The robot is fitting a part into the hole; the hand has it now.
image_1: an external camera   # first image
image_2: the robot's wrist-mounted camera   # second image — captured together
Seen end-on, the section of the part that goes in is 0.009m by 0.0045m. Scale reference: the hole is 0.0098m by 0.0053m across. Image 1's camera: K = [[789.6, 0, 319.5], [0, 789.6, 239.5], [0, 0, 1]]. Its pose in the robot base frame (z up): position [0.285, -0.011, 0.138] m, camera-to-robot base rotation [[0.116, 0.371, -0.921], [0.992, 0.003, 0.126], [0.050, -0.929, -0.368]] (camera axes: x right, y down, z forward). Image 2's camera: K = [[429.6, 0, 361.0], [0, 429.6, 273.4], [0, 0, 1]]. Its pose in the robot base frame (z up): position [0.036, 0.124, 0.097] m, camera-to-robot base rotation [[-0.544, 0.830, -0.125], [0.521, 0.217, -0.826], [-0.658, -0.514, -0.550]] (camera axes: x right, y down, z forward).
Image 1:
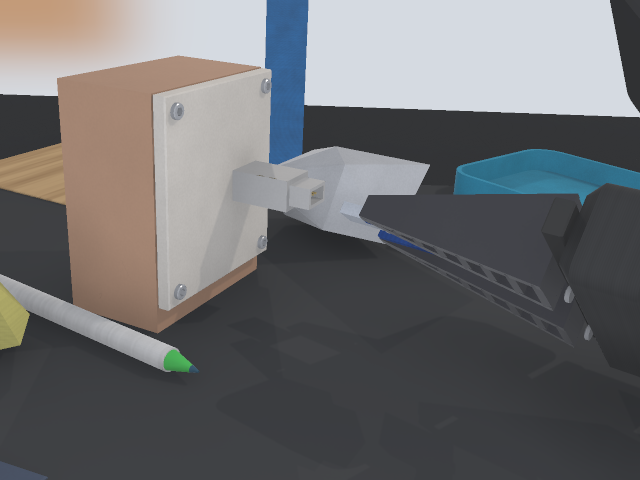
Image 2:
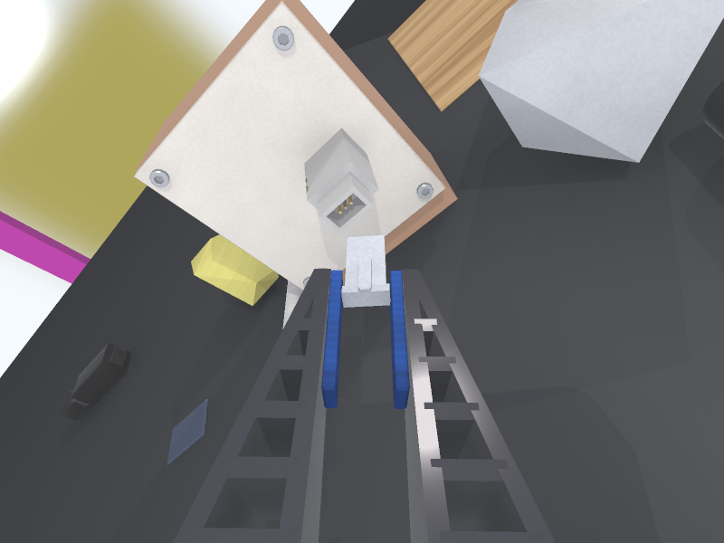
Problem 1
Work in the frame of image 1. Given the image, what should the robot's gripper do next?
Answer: Tilt the part's rear end 3 degrees up in the image and 10 degrees away from the camera, pivoting on its leading end. Turn it 36 degrees counterclockwise, as seen from its rear end. Shift the part 3.3 mm up in the image and 2.7 mm towards the camera. Then guide it straight in.
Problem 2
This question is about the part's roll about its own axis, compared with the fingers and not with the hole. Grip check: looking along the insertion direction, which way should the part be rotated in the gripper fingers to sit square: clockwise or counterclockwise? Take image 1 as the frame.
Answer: Clockwise
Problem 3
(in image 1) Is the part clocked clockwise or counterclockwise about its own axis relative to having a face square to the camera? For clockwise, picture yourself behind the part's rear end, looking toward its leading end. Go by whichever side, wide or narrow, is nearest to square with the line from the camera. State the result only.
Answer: clockwise
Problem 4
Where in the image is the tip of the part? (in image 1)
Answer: [346, 210]
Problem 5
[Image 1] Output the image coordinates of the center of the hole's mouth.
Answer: [317, 195]
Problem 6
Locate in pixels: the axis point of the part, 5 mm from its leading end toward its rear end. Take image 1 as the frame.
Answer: [357, 214]
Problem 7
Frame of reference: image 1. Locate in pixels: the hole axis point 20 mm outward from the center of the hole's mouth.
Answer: [366, 205]
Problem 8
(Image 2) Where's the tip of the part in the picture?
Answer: [366, 242]
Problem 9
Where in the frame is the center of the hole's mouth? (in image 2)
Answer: [346, 210]
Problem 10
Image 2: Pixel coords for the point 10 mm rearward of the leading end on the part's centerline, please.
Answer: [366, 271]
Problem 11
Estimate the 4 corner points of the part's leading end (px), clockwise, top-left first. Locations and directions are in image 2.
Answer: [347, 236], [384, 234], [385, 247], [349, 249]
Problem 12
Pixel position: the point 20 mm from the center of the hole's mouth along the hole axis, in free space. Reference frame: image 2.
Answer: [355, 257]
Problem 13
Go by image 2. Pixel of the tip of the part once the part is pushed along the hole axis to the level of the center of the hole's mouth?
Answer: [360, 216]
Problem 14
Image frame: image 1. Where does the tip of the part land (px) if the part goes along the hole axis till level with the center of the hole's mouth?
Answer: [318, 204]
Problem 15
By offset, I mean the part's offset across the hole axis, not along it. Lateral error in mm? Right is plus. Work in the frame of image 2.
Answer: 3.3 mm
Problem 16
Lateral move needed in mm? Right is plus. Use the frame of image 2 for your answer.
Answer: -3.3 mm
